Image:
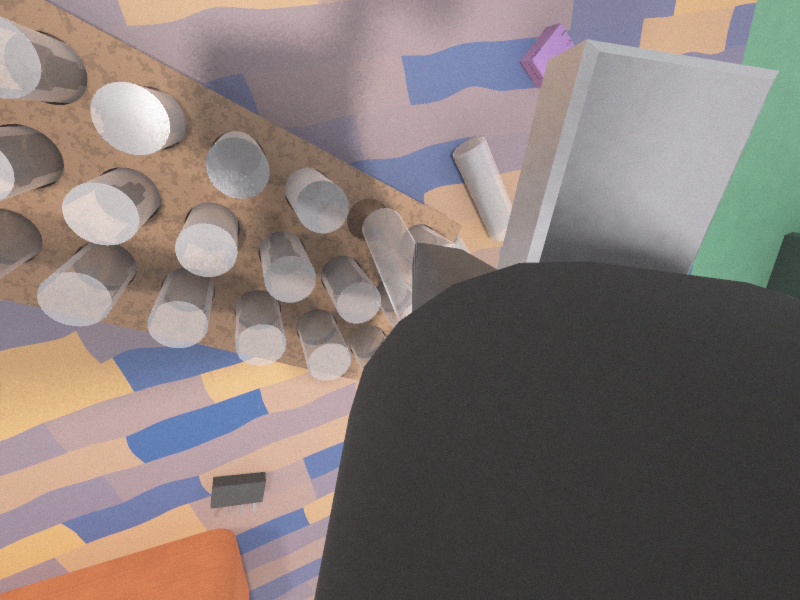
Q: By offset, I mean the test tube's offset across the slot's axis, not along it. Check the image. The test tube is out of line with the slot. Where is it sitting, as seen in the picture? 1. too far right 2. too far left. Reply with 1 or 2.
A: 1

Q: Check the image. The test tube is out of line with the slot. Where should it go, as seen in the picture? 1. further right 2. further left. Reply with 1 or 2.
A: 2

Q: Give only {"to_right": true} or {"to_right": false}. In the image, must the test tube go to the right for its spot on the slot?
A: {"to_right": false}

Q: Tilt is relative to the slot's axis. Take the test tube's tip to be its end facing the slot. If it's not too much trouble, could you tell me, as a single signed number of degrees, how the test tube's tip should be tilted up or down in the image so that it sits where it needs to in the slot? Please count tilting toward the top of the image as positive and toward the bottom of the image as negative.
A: -18°

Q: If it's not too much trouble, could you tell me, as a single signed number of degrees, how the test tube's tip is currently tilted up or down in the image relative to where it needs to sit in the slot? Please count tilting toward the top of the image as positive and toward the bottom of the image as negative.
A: +18°

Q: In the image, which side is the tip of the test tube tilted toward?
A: Right

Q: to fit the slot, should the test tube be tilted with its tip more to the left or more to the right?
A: left
